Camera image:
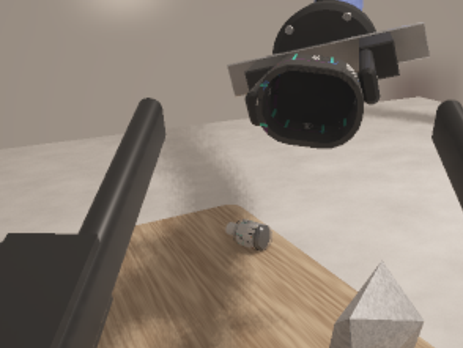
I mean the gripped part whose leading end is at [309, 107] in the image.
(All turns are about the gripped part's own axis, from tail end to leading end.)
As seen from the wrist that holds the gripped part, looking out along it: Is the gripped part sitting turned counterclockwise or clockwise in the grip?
counterclockwise
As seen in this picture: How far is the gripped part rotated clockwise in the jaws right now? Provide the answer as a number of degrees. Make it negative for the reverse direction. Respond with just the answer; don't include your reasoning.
19
